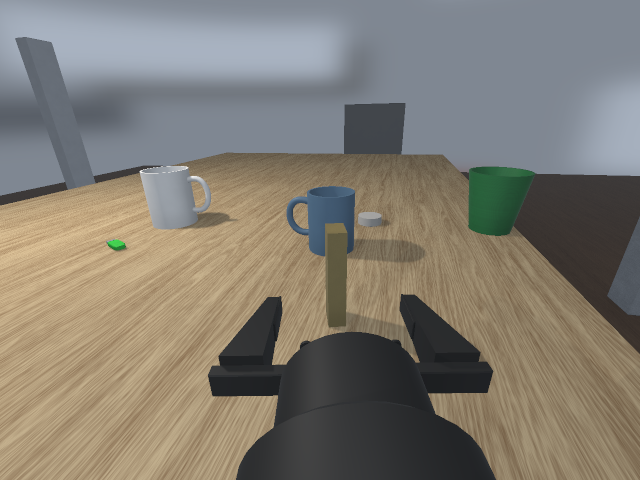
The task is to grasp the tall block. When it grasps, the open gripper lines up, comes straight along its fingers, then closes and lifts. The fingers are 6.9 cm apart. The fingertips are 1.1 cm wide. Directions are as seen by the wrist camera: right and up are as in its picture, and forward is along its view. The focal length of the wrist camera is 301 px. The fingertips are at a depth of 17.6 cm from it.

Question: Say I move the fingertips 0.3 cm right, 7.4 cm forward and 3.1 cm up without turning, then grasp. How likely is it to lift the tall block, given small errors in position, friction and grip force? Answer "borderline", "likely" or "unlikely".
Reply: unlikely

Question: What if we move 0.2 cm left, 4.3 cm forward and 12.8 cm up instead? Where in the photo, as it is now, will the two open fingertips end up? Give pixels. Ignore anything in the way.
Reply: (287, 116) and (382, 114)

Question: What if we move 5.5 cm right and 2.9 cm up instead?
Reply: (376, 253) and (494, 251)
